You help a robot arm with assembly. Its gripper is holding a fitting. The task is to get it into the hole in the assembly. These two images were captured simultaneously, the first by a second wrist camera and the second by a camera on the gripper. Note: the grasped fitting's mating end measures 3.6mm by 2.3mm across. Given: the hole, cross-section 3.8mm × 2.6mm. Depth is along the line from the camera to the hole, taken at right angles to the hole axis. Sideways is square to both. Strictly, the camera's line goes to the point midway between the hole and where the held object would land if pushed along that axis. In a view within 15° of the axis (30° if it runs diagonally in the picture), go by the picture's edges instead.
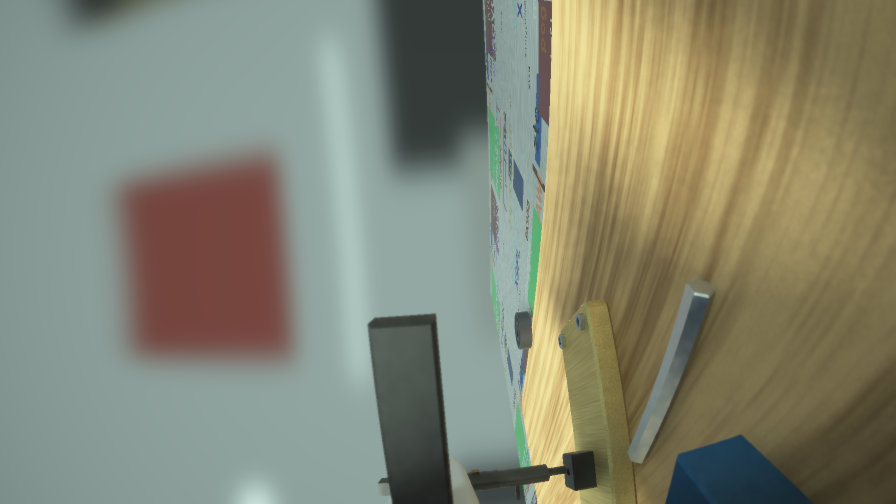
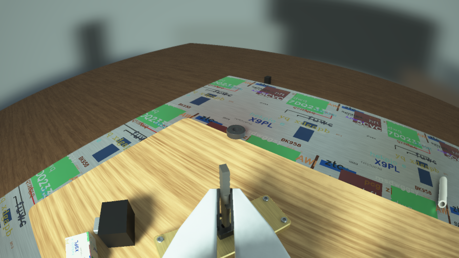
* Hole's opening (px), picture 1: (568, 471)
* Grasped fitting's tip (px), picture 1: (565, 469)
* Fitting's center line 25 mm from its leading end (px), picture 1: (487, 480)
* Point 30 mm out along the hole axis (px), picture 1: (475, 483)
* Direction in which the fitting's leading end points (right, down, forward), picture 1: [1.00, -0.09, 0.00]
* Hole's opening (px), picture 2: (223, 225)
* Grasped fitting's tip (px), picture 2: (225, 226)
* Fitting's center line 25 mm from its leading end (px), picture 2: (225, 206)
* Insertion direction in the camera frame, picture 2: [-0.01, 0.85, 0.52]
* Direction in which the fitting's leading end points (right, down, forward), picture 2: [0.00, 0.85, 0.53]
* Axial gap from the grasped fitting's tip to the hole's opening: 1 mm
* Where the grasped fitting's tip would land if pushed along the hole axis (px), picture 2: (225, 227)
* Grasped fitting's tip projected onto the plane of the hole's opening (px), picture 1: (569, 468)
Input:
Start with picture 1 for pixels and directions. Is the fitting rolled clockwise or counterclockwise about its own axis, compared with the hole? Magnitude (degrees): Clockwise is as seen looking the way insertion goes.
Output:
Unclear from this view: somewhere between 43.0 degrees clockwise and 1.0 degrees counterclockwise. I'd look again from closer, or from another side.
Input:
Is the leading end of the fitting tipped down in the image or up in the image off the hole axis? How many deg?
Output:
0.6 degrees up
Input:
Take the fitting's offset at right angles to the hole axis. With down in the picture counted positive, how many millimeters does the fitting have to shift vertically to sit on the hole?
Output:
1 mm
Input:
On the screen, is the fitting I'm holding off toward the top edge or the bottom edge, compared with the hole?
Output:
top
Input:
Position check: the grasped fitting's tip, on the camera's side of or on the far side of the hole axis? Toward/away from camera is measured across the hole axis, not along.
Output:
Camera's side
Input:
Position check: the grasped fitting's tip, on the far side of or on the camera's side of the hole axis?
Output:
Camera's side
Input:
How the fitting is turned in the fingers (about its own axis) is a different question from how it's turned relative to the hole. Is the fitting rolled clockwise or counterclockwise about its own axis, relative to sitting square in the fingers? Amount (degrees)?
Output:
Unclear from this view: probably between 14.0 degrees clockwise and 30.0 degrees counterclockwise. A closer look or another angle would help.
